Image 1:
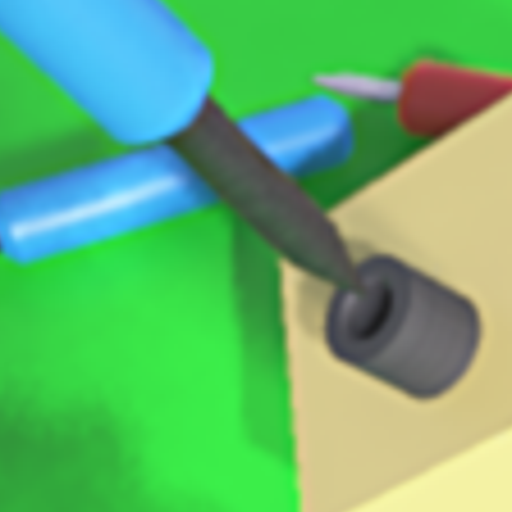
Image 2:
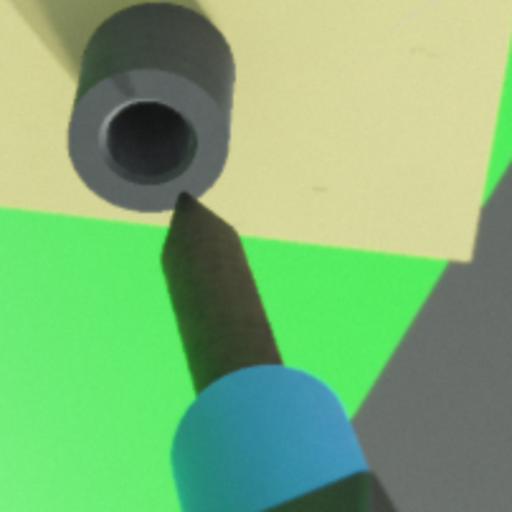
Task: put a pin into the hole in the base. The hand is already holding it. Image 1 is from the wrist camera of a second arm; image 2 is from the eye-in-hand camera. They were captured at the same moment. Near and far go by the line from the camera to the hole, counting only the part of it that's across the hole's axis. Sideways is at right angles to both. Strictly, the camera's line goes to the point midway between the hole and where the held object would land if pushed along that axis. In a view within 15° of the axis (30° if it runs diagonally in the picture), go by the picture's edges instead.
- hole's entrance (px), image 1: (366, 308)
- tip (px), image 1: (363, 293)
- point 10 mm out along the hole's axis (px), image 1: (296, 271)
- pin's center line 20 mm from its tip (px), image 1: (243, 175)
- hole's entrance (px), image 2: (148, 142)
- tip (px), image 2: (183, 196)
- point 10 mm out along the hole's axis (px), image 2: (136, 216)
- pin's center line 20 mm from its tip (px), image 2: (227, 339)
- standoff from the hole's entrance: 4.1 mm
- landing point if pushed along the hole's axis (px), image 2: (187, 166)
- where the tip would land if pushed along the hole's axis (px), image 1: (391, 309)
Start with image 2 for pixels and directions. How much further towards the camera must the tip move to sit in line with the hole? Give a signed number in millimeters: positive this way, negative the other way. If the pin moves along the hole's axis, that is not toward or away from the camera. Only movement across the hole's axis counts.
1.7
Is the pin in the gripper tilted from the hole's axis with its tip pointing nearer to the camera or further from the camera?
further
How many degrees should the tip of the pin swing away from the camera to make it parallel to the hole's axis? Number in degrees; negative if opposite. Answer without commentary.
-7
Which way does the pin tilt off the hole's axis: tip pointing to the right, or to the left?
left
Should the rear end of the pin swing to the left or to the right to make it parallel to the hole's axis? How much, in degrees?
11° left
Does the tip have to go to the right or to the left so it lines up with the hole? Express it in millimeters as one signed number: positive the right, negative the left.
-3.2
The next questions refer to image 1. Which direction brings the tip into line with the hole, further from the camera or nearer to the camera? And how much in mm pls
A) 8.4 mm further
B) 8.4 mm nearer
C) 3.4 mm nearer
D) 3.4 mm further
D
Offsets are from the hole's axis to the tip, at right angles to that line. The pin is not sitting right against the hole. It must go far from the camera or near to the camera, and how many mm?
Far from the camera, by 3.4 mm.
